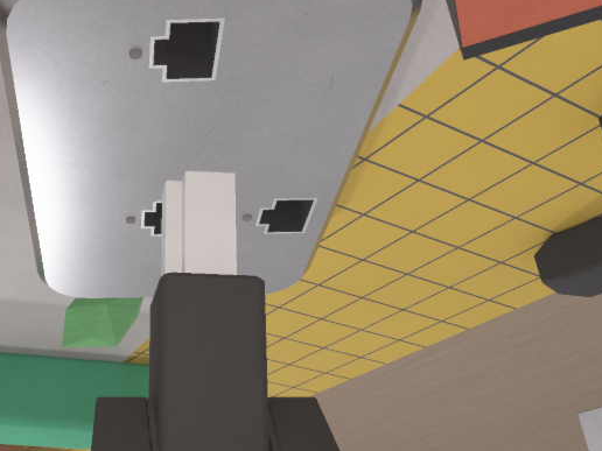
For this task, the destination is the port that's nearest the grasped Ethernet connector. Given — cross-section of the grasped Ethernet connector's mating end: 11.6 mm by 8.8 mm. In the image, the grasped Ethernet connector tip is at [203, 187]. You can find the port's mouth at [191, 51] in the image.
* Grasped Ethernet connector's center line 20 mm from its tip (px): [204, 327]
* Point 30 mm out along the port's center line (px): [206, 216]
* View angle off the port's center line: 47 degrees
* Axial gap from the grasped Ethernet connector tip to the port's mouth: 25 mm
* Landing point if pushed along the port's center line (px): [191, 51]

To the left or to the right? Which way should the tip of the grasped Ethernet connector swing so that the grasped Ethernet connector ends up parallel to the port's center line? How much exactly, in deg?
4 degrees left

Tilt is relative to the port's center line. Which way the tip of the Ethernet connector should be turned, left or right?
It should be turned to the left.

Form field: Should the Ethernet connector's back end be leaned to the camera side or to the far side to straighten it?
The back end should be leaned 10° to the camera side.

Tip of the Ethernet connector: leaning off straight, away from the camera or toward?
Toward

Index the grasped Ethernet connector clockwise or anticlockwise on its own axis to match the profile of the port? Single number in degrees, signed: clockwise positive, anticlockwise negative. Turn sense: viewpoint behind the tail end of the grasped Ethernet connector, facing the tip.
-3

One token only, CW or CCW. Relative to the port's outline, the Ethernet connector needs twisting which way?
CCW
